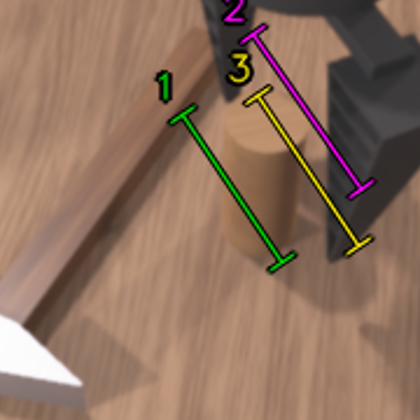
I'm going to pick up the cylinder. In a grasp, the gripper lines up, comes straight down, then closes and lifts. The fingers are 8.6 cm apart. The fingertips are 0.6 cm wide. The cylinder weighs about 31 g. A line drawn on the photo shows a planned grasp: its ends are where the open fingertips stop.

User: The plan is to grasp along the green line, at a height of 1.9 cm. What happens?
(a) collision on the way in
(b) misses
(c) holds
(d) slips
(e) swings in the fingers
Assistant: c
